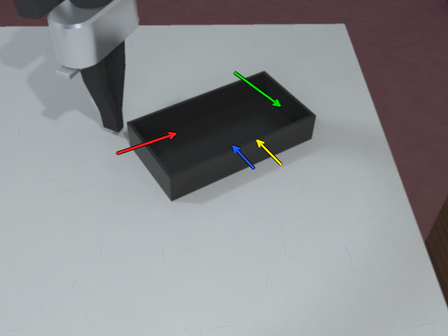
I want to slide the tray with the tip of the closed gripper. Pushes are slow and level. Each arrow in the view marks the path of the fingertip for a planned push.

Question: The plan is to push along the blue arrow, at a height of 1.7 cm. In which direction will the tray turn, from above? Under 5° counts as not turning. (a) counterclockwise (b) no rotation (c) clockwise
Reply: b
